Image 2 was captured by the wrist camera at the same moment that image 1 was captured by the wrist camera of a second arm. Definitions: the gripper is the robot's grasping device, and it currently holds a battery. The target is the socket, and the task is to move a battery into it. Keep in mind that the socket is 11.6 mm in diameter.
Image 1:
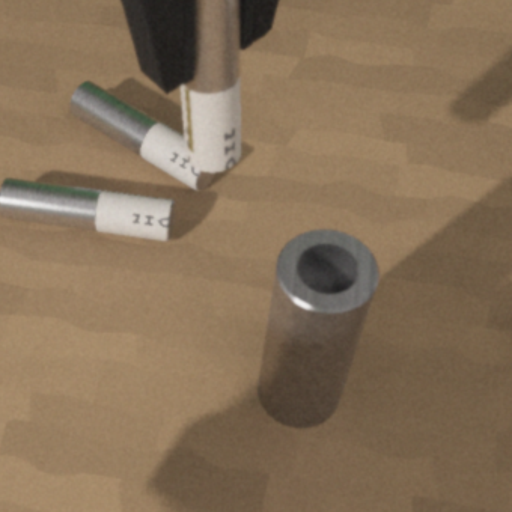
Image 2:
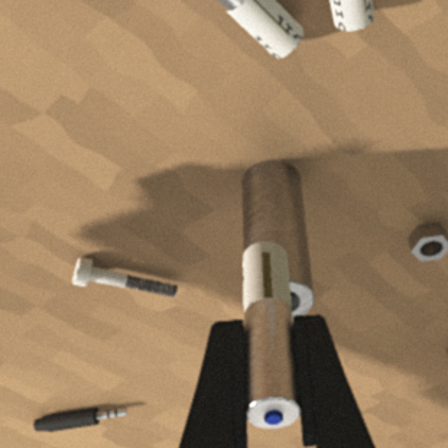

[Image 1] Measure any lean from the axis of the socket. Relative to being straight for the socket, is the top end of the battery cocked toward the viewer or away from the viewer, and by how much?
Away from the viewer, 3.8°
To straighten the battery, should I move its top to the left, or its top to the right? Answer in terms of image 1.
Top to the right
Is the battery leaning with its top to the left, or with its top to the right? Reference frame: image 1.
Top to the left
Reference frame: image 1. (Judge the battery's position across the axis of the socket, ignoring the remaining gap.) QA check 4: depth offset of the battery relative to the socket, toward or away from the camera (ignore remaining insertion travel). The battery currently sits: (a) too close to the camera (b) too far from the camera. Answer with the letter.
b
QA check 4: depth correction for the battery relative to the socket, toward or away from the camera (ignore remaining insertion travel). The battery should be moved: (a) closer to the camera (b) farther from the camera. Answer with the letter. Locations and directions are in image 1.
a
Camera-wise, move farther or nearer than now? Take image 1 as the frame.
Nearer
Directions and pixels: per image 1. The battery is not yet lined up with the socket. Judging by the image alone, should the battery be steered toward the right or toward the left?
Toward the right
